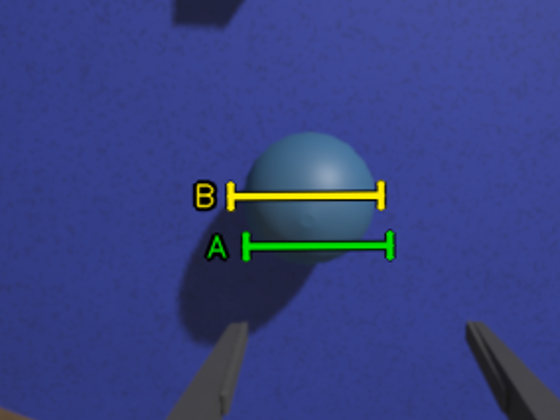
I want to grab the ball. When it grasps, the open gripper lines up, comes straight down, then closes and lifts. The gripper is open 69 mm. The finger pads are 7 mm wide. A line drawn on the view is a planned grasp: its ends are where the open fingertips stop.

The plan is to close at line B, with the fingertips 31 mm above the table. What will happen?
It's held firmly, and lifts cleanly.
